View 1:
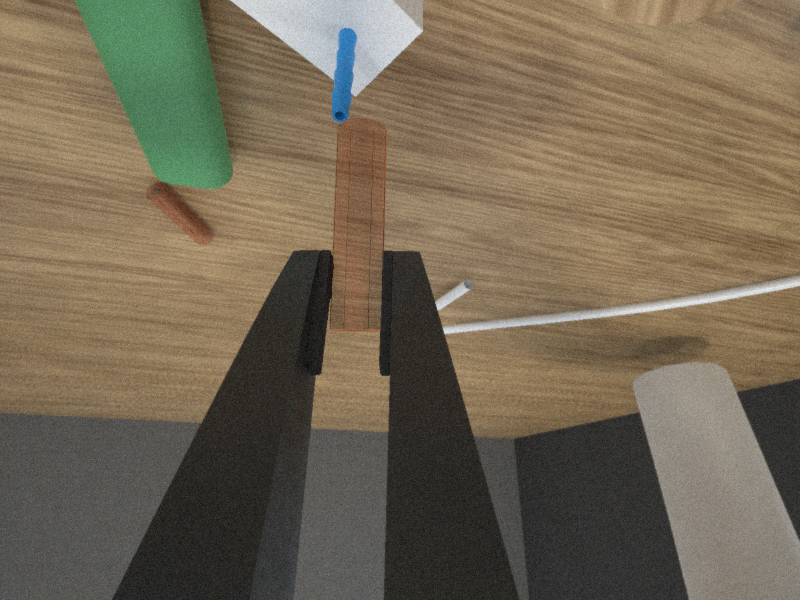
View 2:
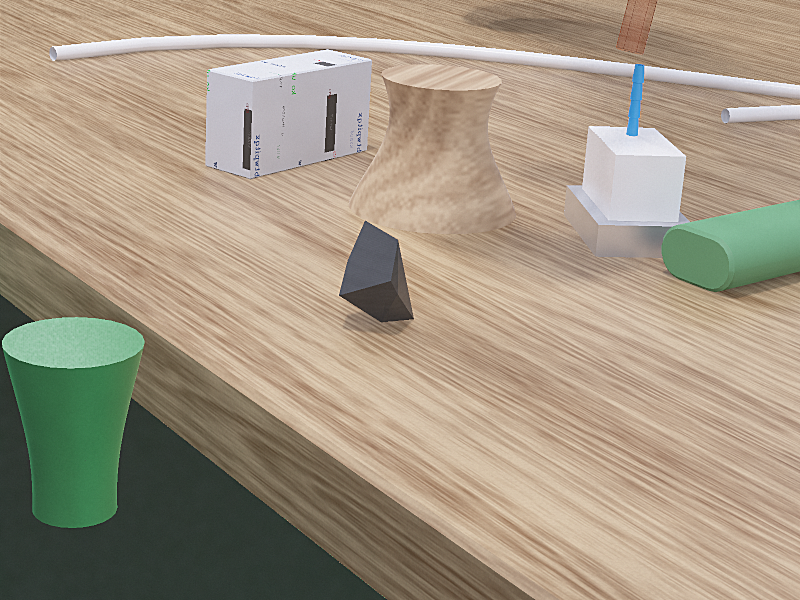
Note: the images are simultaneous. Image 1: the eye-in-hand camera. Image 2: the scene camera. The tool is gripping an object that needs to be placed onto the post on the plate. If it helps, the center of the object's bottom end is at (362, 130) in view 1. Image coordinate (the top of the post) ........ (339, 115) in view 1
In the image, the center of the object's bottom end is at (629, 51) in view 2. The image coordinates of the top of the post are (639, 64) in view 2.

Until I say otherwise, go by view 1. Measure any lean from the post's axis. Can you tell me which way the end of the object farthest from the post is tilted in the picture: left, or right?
Right

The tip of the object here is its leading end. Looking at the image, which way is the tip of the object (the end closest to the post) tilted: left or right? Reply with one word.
left

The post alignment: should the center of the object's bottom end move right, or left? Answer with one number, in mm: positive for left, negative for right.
4.7

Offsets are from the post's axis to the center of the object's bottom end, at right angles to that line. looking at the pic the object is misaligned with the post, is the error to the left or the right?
to the right

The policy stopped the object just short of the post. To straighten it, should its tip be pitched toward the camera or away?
Its tip should be pitched away from the camera.

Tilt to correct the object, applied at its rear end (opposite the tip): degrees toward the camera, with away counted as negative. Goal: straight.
16°
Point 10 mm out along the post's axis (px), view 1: (336, 153)
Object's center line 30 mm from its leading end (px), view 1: (357, 278)
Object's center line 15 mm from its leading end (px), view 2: (640, 8)
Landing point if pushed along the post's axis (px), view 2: (628, 62)
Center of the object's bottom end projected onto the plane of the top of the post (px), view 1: (363, 116)
